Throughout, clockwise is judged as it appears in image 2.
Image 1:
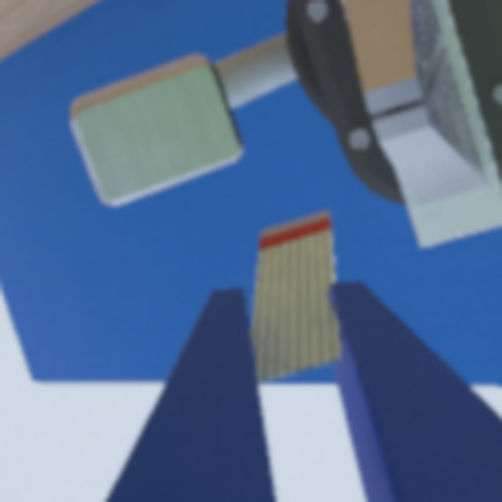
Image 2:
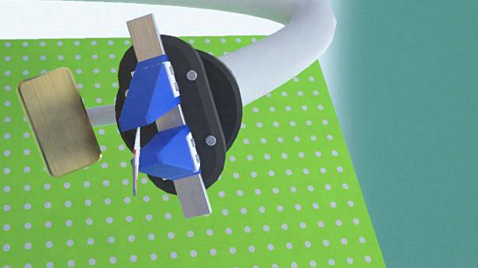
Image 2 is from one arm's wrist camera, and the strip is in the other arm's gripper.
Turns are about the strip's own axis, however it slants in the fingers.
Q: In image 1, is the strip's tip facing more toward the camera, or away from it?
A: away
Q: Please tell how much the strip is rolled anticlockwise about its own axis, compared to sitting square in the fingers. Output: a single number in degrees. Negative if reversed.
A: -16
